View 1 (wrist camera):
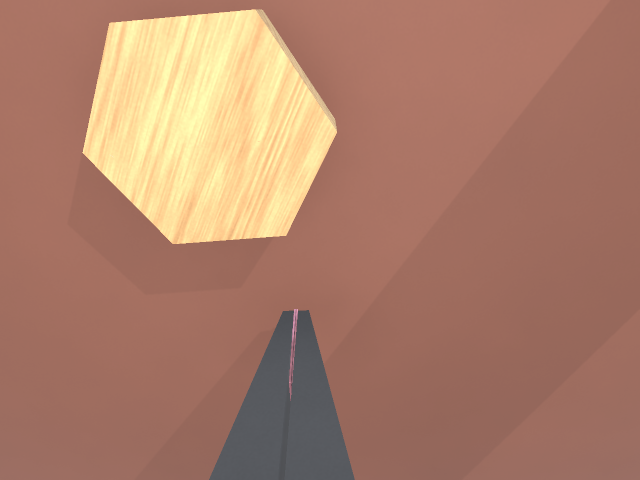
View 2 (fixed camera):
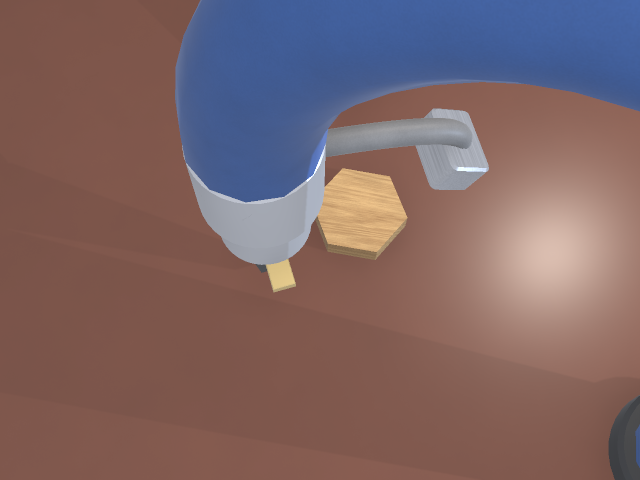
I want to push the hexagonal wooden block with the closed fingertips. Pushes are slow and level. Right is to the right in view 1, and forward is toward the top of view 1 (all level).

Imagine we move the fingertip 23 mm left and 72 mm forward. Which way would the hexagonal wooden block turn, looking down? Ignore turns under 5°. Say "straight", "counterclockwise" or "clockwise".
straight

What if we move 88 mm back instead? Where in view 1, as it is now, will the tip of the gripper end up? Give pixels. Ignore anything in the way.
(302, 473)

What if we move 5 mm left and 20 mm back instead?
(284, 366)
